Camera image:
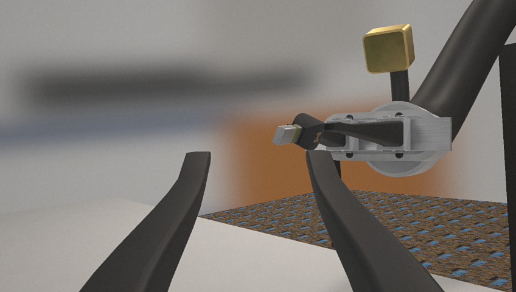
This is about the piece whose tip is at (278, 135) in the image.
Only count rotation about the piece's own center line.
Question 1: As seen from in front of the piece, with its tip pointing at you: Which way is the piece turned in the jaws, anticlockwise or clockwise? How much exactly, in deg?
27 degrees clockwise
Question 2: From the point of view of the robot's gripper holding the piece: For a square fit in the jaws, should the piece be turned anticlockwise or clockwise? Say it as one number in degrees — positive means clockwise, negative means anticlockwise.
+27
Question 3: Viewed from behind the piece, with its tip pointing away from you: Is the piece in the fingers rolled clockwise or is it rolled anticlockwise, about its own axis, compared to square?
anticlockwise
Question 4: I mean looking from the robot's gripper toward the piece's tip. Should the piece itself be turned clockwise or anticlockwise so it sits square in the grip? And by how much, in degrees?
27 degrees clockwise
